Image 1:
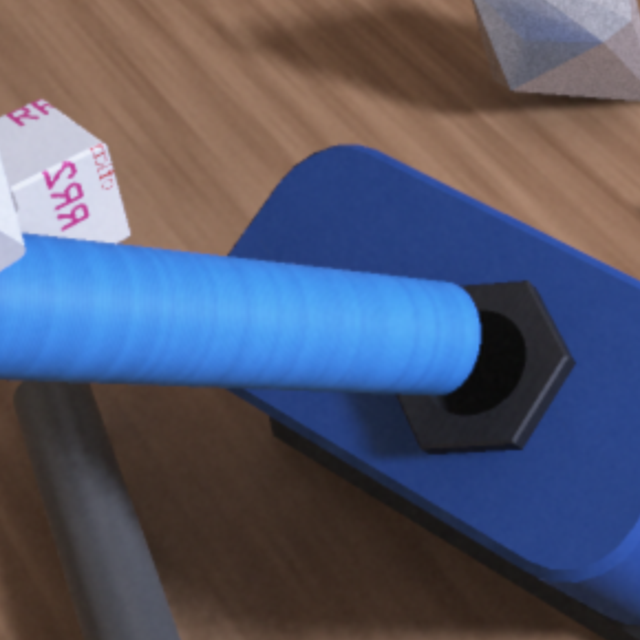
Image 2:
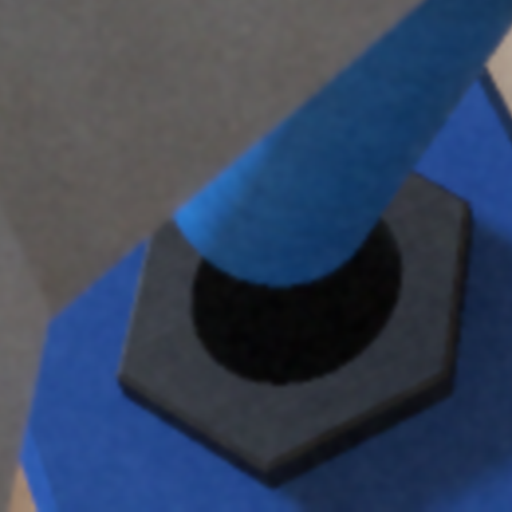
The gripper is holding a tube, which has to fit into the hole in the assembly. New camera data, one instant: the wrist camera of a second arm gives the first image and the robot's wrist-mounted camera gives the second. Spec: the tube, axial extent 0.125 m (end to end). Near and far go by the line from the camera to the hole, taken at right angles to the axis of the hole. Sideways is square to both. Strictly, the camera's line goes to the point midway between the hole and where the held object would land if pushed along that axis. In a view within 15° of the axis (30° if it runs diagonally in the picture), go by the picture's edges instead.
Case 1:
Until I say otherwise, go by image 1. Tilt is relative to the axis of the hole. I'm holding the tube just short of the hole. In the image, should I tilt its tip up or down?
Down
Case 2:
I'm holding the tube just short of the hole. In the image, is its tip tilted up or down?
Up
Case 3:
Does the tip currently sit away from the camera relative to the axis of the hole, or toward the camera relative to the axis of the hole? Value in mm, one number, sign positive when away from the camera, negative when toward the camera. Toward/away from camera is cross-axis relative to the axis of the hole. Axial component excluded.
-1
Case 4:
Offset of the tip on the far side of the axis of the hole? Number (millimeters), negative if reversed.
-1
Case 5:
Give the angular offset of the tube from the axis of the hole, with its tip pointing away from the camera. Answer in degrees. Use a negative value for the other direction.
-10
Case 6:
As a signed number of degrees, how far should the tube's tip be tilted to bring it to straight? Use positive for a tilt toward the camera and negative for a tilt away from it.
-10°
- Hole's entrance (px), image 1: [474, 362]
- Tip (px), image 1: [439, 338]
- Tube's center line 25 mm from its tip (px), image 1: [268, 325]
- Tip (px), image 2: [273, 183]
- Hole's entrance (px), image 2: [297, 284]
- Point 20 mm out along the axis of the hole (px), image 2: [248, 126]
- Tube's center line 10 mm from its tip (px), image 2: [321, 107]
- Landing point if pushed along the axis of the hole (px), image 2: [300, 270]
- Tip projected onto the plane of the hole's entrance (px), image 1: [476, 368]
